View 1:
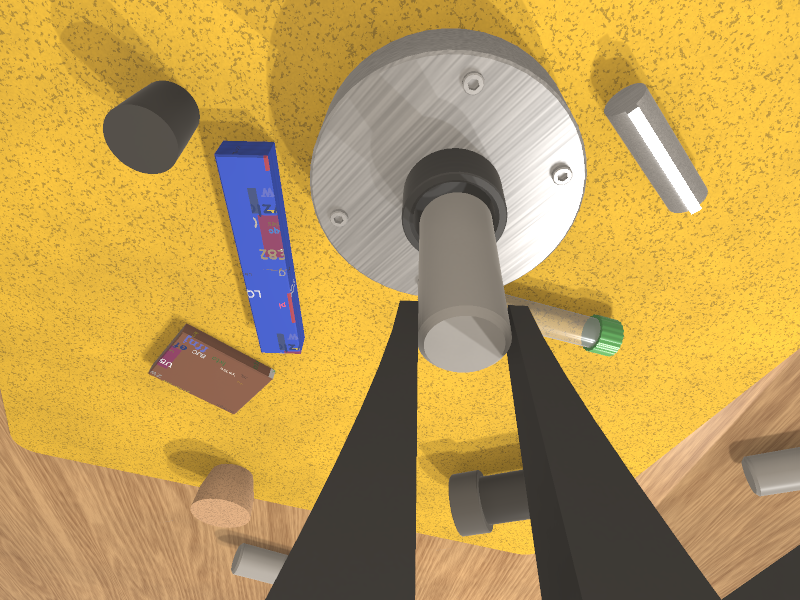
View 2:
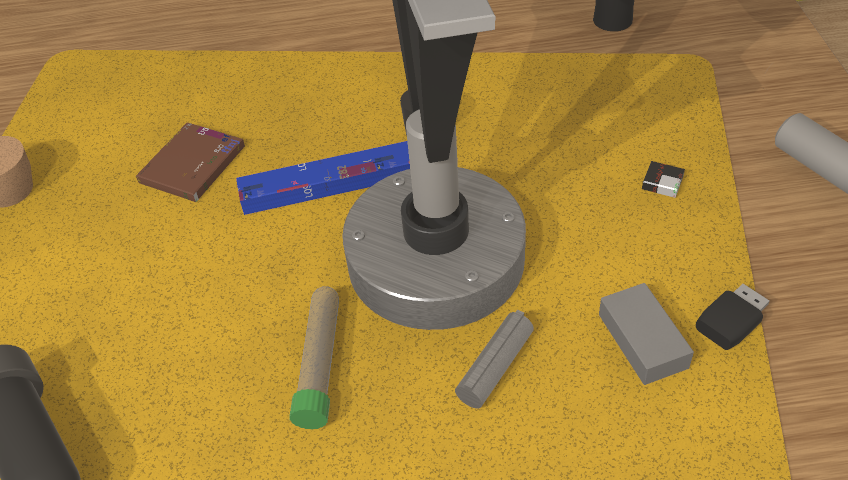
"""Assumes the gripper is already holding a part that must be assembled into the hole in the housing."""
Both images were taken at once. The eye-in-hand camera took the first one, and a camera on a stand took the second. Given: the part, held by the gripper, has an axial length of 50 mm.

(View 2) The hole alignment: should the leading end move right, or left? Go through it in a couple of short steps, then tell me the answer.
Leading end at [436, 203], hole at [434, 207]
Gap along the axis ≈ 2.4 mm
Pushed straight in, it lands at [436, 207]
Its miss has a component of 2.6 px right
Scale that way ≈ 2.19 px/mm
Offset = 2.6 / 2.19 = 1.2 mm
=> left
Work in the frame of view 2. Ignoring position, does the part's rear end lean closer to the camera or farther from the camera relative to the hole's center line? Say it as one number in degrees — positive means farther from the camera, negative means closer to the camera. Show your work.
Leading end at [436, 203]
20 mm back along its center line: [434, 172]
If it were straight, that would be at [434, 172]
The difference has a component of 0.1 px farther from the camera
At about 1.59 px/mm, that's 0.1 / 1.59 = 0.1 mm
Its rear end leans asin(0.1 / 20) = 0° that way
=> 0
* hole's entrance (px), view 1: [454, 220]
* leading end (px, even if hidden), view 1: [455, 221]
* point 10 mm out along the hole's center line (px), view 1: [455, 239]
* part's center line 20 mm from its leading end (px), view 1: [458, 263]
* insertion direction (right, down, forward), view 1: [0.04, -0.65, 0.75]
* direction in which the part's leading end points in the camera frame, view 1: [0.04, -0.65, 0.75]
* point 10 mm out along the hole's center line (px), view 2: [433, 192]
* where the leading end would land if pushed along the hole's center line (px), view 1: [455, 217]
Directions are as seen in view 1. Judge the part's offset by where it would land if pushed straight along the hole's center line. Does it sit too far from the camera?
No.
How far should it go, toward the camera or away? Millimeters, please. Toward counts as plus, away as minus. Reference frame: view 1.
-1.1 mm
